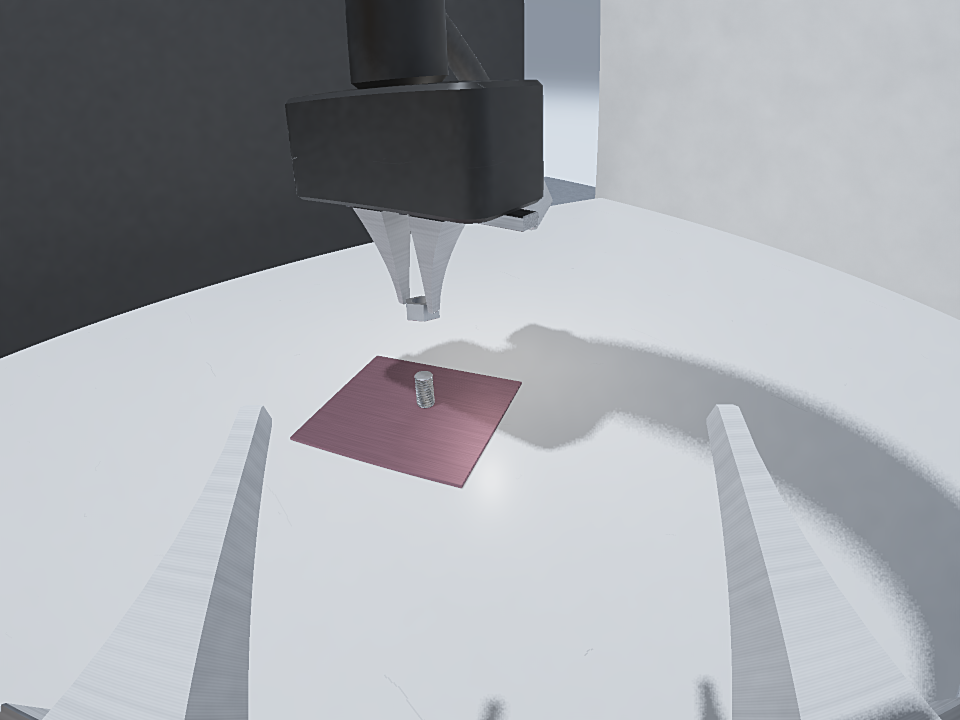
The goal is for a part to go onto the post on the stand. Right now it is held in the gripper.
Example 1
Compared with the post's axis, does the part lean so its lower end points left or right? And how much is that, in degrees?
1 degree left

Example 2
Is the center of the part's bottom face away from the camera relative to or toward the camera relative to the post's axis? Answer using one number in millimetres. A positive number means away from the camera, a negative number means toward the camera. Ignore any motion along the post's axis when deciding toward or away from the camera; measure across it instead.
-2.1

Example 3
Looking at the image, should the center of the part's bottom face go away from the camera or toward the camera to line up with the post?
Away

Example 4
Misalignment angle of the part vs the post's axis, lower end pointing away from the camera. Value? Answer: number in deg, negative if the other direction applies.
-8

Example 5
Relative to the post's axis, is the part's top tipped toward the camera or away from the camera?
Away
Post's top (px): (423, 375)
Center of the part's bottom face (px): (423, 316)
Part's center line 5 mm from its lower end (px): (422, 306)
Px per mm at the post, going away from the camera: 1.0
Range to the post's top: 27.9 cm
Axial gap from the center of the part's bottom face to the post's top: 35.2 mm
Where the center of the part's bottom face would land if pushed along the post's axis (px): (427, 376)
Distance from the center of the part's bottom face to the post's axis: 2.9 mm
